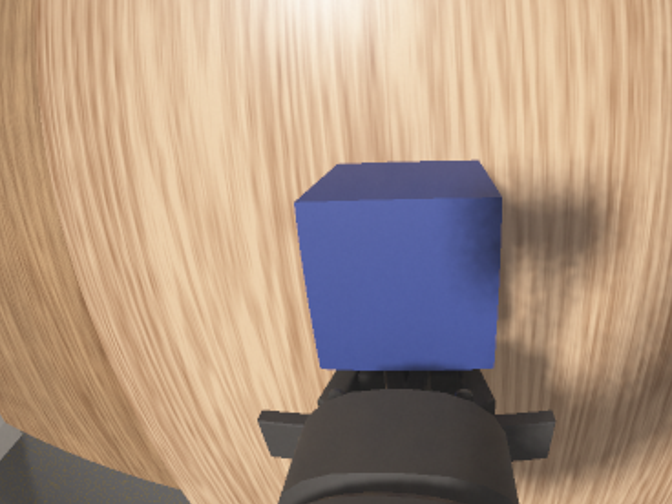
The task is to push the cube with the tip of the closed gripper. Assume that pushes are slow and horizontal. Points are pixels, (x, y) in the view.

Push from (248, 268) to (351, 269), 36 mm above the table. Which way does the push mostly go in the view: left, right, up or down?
right

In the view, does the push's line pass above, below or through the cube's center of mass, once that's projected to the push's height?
Through it

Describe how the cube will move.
It slides along with almost no turn.
